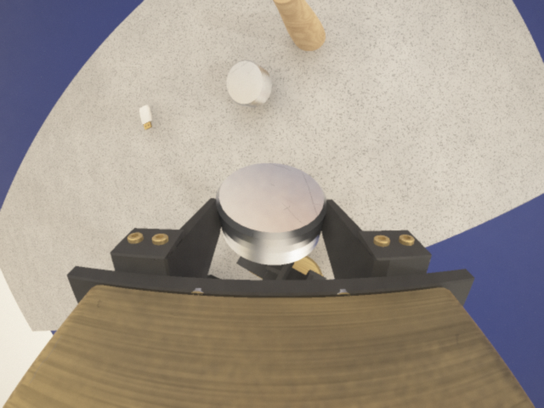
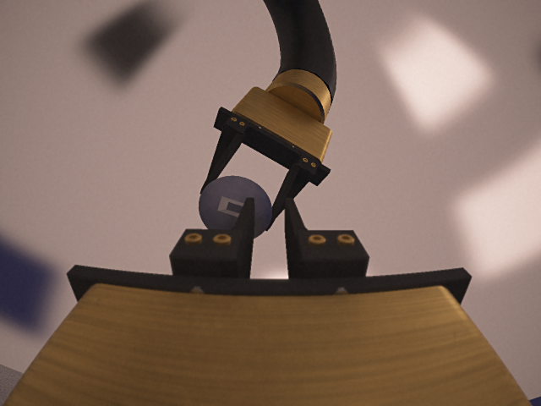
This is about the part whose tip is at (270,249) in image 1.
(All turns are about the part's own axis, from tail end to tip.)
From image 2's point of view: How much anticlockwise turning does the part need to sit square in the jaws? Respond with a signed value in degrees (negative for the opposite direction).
-11
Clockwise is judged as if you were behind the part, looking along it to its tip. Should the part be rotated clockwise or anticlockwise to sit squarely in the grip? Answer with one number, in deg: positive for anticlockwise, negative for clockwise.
11
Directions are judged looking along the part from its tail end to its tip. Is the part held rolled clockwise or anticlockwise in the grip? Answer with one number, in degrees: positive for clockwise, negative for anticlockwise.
11
